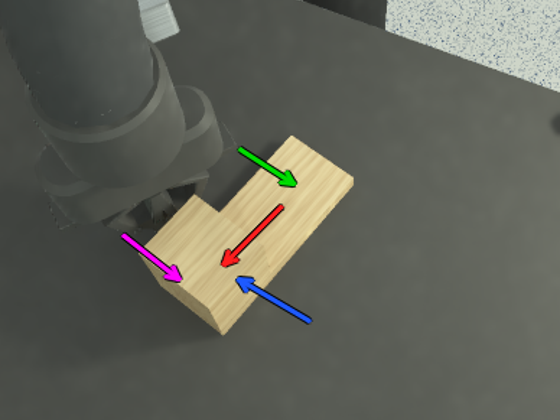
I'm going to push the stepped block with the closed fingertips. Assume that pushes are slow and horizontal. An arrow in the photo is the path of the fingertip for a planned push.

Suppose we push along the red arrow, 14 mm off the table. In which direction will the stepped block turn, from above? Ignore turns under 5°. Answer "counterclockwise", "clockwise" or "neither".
neither
